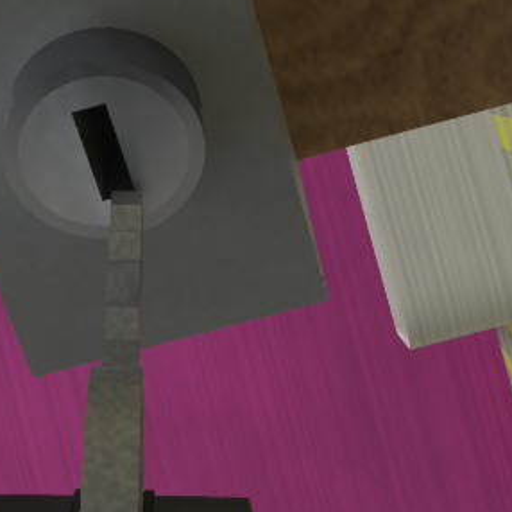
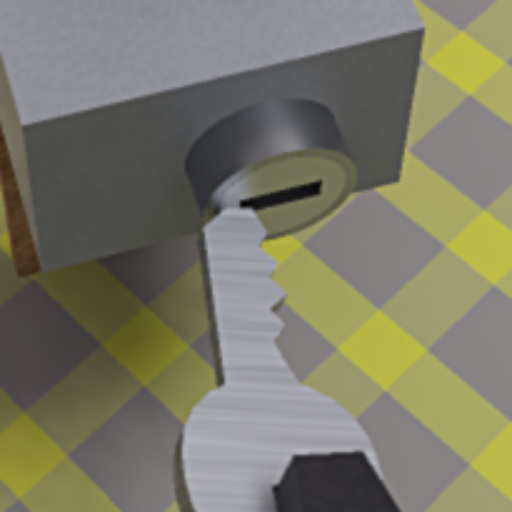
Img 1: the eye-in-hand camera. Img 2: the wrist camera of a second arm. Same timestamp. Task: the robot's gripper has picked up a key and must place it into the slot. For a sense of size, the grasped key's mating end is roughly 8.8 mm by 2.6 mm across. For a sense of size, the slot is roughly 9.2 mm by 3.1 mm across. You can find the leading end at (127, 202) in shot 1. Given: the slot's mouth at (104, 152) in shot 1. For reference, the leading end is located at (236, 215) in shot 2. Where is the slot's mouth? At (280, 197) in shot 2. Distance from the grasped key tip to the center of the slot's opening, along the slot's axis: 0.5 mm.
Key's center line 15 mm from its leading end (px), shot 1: (122, 337)
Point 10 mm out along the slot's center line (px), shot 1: (102, 216)
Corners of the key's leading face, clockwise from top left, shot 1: (112, 191), (142, 191), (142, 213), (112, 213)
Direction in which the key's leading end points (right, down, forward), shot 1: [-0.03, -0.57, 0.82]
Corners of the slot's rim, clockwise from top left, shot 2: (240, 200), (322, 179), (320, 194), (239, 214)
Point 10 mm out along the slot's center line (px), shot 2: (311, 276)
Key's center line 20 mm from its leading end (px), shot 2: (262, 378)
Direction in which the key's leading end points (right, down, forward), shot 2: [-0.05, -0.71, 0.71]
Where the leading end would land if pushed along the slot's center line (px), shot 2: (235, 211)
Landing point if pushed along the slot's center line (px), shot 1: (127, 199)
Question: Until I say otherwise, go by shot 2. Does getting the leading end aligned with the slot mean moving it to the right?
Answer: Yes
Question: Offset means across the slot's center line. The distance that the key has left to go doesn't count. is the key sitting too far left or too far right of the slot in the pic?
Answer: too far left
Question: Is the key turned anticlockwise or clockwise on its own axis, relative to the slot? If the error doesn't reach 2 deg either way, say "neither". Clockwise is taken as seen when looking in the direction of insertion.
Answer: Clockwise
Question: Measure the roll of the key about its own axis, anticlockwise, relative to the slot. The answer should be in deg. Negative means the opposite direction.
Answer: -15
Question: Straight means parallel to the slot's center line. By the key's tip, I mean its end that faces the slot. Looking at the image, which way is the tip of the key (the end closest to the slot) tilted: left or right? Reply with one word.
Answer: right
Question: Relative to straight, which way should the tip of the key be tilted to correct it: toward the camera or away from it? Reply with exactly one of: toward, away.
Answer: toward
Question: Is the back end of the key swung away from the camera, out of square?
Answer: No
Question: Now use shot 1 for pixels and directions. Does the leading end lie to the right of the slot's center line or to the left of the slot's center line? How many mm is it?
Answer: 2.1 mm right
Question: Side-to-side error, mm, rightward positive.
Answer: 2.1 mm
